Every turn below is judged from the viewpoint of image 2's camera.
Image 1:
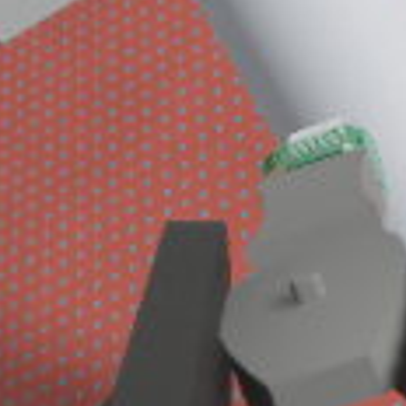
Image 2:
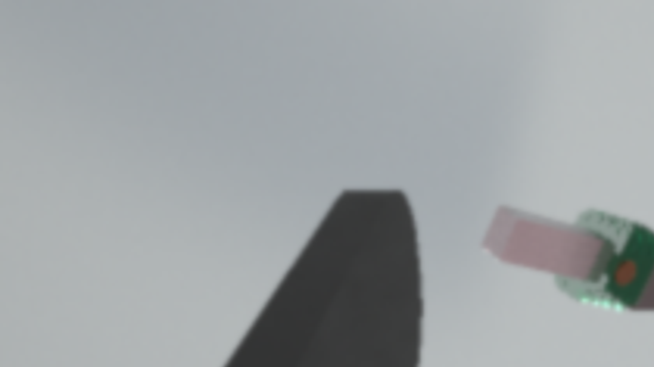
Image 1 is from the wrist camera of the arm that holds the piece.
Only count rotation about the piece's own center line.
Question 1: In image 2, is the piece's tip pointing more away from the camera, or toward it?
toward
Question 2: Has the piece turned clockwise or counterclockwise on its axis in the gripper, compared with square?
clockwise
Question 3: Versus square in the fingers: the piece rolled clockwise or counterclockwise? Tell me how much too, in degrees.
19 degrees clockwise
